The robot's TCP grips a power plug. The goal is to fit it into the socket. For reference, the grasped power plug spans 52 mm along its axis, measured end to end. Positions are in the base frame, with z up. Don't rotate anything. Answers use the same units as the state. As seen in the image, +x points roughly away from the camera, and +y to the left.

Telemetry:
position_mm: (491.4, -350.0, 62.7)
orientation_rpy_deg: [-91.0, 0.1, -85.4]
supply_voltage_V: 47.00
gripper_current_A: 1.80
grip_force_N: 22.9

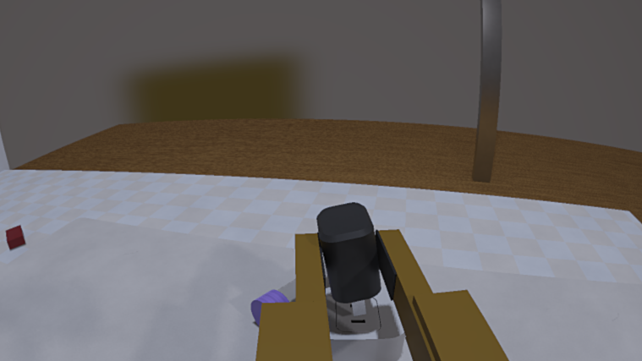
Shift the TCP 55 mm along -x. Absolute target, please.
(436.4, -350.0, 62.7)
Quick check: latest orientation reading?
[-91.0, 0.1, -85.4]
